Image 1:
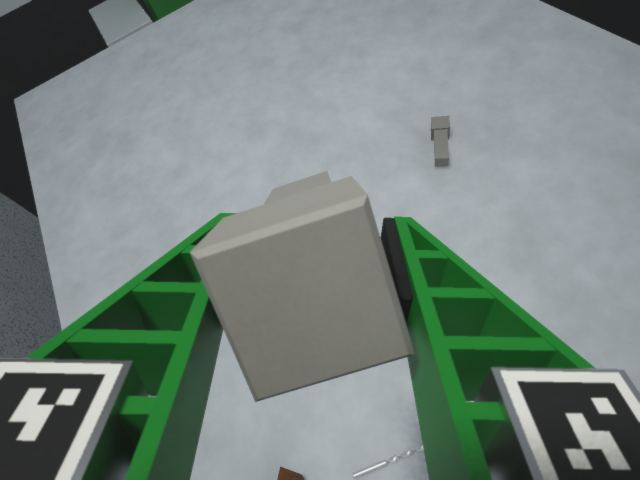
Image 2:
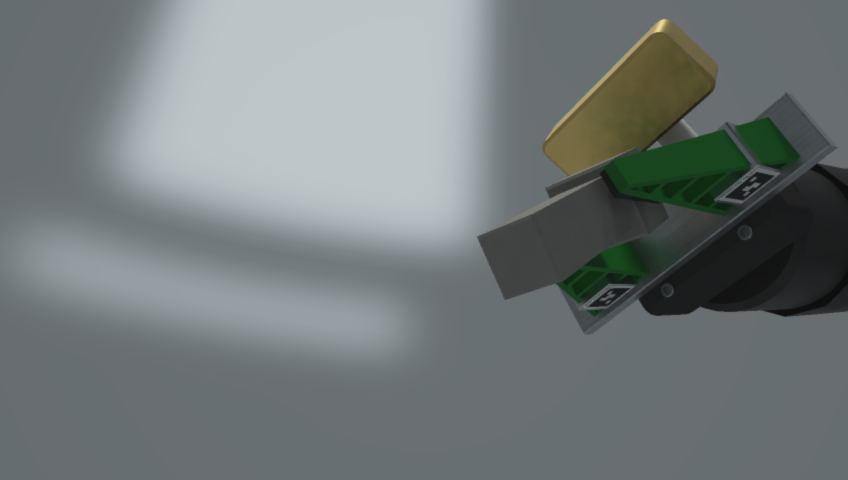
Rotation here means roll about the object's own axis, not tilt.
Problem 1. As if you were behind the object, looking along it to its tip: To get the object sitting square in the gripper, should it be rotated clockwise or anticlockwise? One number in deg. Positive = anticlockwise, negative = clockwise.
-19.4
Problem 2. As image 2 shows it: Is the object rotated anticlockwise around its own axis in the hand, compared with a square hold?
No
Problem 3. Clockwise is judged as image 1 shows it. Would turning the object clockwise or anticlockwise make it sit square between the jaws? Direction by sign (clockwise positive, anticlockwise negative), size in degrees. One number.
19.4
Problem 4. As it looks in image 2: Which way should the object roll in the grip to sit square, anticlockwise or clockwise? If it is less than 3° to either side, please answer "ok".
Anticlockwise
